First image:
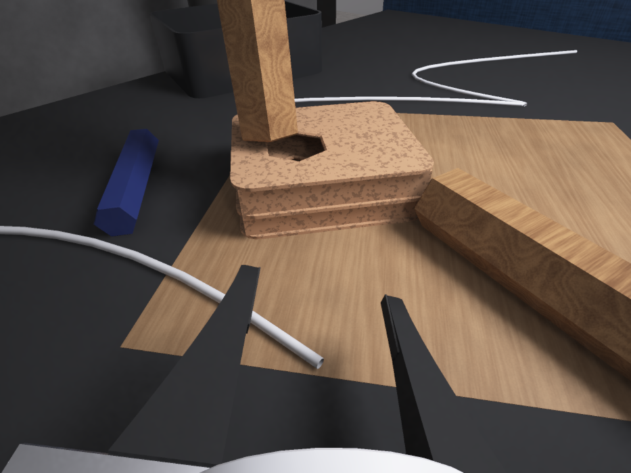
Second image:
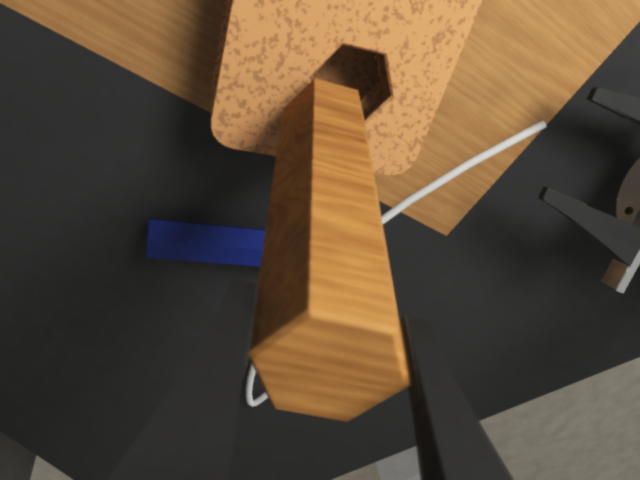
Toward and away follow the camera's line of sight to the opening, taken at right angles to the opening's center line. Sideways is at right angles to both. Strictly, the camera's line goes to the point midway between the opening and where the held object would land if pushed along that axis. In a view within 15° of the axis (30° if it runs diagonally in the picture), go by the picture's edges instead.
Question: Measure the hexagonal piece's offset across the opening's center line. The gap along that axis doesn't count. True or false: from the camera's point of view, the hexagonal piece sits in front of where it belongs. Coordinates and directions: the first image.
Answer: False

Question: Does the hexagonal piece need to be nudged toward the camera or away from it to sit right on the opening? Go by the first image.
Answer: Toward it

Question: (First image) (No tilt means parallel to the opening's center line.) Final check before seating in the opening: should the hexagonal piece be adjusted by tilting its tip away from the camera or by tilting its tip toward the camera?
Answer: It should be adjusted by tilting its tip 10° away from the camera.

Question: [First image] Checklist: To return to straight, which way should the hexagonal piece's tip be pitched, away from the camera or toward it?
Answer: The tip should be pitched 10° away from the camera.

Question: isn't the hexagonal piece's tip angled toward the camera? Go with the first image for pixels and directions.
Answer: yes

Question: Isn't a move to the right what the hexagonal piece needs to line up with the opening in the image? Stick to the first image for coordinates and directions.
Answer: Yes

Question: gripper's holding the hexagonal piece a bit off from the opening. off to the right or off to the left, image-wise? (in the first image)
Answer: to the left

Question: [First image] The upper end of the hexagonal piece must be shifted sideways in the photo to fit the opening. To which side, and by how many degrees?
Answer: Right, 2°

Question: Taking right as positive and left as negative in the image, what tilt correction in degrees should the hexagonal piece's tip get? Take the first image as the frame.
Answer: -2°

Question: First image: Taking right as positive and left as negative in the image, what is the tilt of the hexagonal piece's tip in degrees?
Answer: 2°
